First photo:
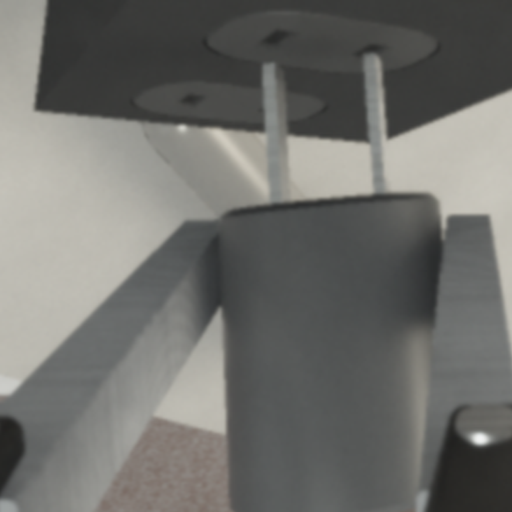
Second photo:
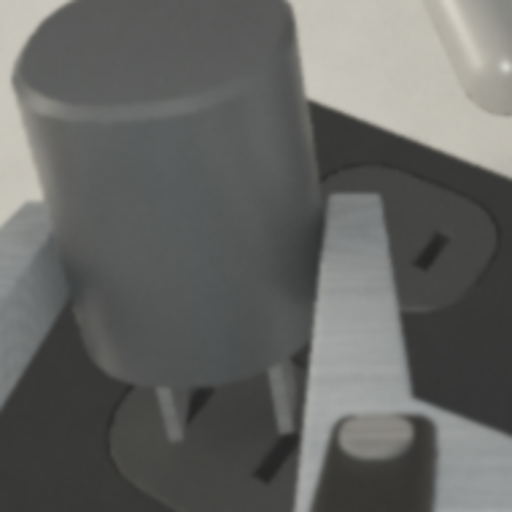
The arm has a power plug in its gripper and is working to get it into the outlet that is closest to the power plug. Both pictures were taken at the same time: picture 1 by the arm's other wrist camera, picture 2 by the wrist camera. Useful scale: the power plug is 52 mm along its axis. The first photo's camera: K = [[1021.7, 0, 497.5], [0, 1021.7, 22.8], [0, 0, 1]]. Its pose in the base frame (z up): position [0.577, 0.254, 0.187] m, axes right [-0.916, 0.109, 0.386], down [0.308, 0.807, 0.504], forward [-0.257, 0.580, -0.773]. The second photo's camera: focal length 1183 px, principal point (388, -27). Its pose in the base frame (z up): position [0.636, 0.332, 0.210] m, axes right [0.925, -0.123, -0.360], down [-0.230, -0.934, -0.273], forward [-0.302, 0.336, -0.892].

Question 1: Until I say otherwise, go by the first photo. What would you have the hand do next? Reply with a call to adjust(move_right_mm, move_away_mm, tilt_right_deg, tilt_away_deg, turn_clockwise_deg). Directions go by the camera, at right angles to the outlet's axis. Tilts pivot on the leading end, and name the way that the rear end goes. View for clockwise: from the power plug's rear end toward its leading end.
adjust(0.1, -0.3, -5, -5, 32)
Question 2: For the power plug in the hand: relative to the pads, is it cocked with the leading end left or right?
Left
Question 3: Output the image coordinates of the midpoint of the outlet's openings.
(323, 46)
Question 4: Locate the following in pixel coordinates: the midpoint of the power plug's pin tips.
(322, 60)
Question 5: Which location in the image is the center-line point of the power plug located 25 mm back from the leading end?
(335, 258)
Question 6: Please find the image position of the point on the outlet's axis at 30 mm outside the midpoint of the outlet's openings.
(316, 285)
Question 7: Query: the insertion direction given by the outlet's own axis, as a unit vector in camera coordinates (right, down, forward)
[-0.02, -0.95, 0.31]
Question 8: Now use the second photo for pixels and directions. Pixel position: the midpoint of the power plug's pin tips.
(234, 417)
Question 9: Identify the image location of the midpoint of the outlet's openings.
(234, 428)
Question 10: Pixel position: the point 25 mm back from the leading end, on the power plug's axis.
(200, 252)
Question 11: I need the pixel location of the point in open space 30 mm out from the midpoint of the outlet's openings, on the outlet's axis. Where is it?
(210, 250)
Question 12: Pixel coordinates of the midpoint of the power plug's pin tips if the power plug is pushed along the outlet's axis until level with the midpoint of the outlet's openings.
(235, 426)
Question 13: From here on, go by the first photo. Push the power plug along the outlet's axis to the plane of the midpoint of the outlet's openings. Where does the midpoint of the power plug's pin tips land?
(323, 46)
